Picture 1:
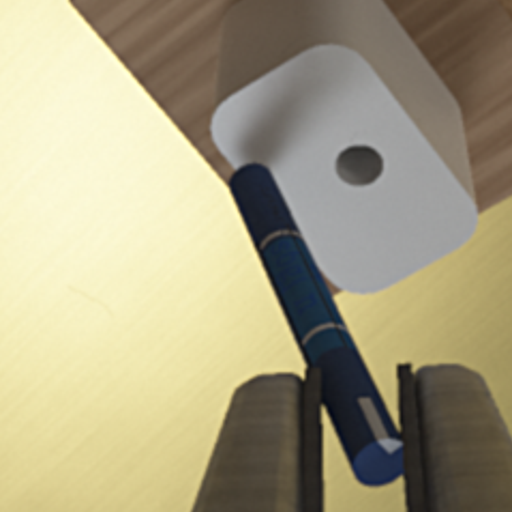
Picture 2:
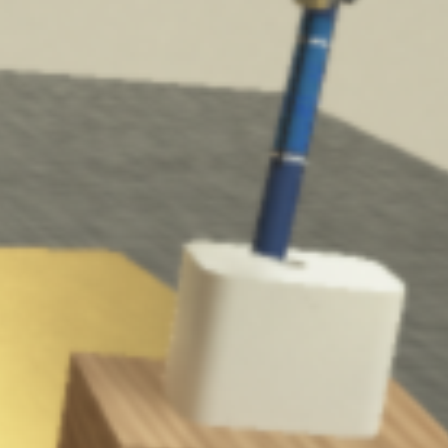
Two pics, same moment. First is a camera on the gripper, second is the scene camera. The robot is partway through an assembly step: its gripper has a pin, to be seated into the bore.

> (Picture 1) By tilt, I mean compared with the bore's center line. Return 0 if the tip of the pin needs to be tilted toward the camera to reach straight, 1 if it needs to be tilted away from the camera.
0

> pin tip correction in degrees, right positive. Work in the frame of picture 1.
15

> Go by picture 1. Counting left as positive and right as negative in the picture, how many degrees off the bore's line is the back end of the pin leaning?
-15°

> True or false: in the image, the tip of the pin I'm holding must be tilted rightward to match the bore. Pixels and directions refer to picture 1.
True

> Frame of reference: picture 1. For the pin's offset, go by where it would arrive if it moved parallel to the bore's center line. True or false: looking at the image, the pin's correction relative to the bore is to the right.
True
